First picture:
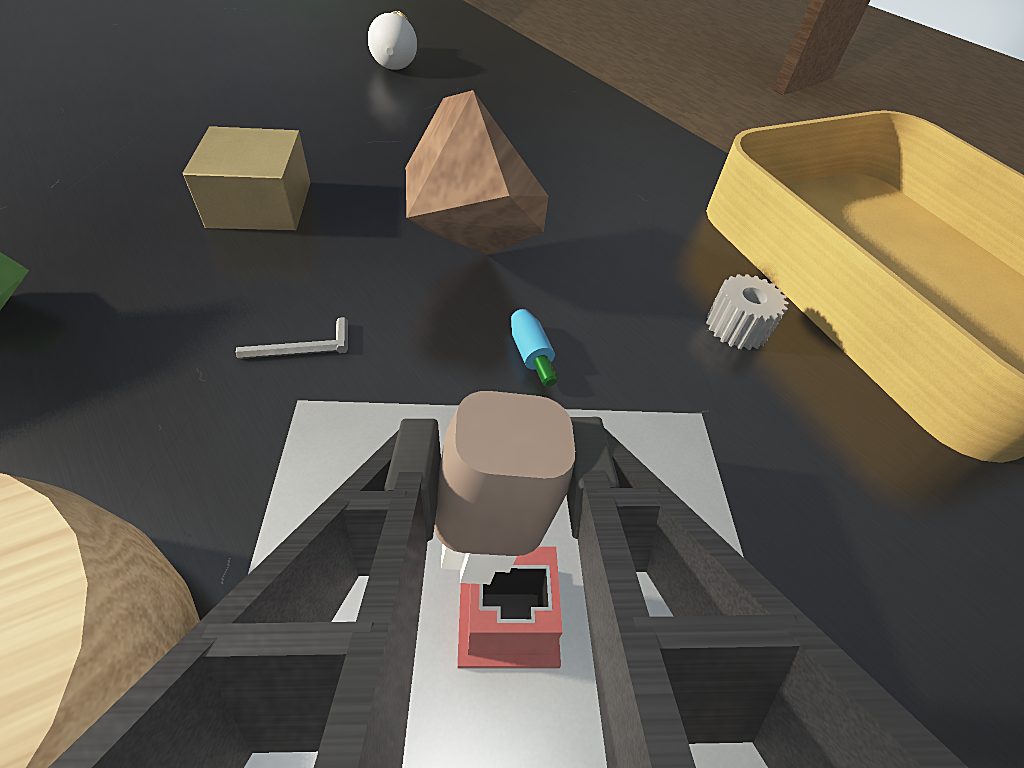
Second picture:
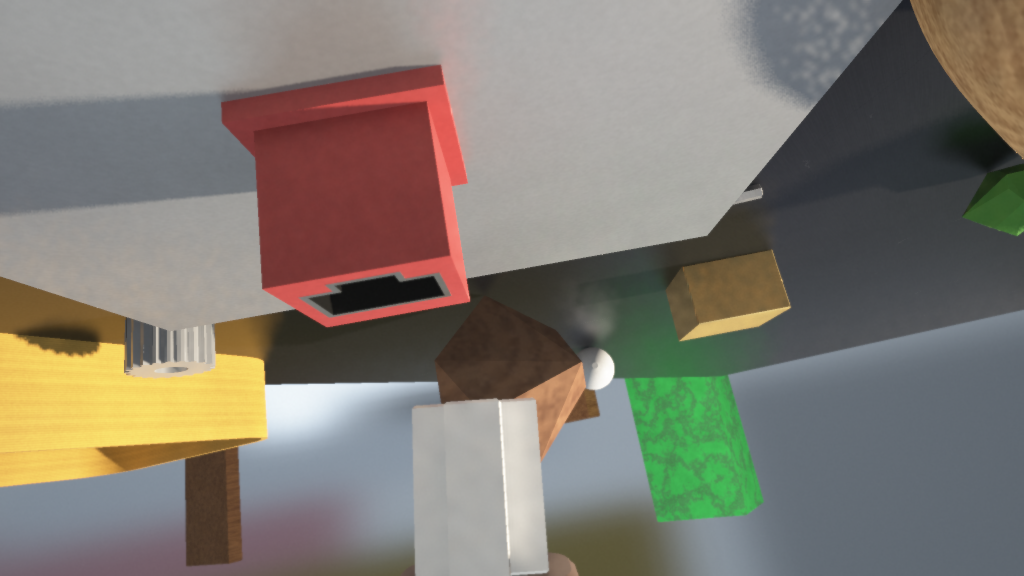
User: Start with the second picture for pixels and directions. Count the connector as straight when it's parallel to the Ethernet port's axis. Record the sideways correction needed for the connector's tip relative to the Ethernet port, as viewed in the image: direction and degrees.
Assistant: Left, 6°

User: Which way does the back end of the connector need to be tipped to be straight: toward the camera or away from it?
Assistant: The back end needs to be tipped toward the camera.

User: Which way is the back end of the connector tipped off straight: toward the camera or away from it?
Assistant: The back end is tipped away from the camera.

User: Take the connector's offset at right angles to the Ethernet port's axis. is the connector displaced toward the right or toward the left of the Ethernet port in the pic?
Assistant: toward the right

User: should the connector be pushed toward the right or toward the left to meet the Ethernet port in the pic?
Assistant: toward the left
